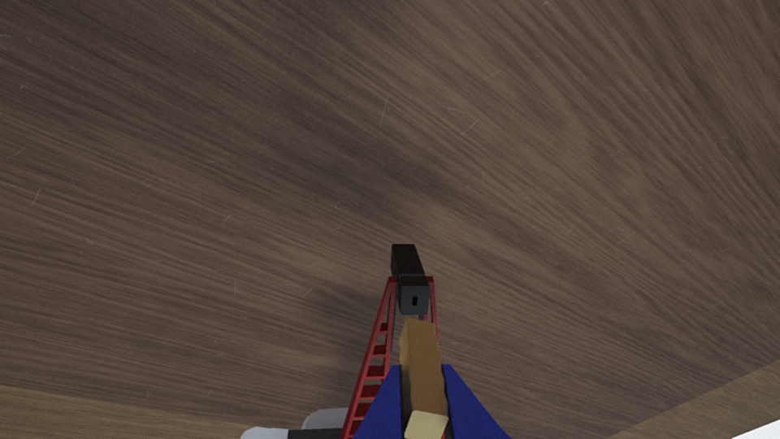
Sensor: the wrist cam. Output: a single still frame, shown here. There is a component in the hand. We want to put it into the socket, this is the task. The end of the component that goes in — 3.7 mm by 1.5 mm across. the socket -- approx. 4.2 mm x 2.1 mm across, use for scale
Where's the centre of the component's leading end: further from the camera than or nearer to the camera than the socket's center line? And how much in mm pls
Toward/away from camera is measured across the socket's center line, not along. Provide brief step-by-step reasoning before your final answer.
Tip at [416, 321], socket at [414, 300]
Gap along the axis ≈ 9.9 mm
Pushed straight in, it lands at [412, 306]
Its miss has a component of 4.9 px further from the camera
Scale that way ≈ 2.18 px/mm
Offset = 4.9 / 2.18 = 2.2 mm
Answer: Further, 2.2 mm
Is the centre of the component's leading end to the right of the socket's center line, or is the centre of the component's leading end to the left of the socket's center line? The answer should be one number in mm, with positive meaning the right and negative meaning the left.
-1.7
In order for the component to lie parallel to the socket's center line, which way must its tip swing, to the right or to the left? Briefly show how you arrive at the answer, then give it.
Tip at [416, 321]
30 mm back along its center line: [421, 380]
If it were straight, that would be at [431, 379]
The difference has a component of 9.6 px to the left
At about 3.26 px/mm, that's 9.6 / 3.26 = 2.9 mm
Its rear end leans asin(2.9 / 30) = 6° that way, so its tip points to the right
Answer: Left
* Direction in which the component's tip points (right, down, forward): [0.00, -0.39, 0.92]
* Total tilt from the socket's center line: 6°
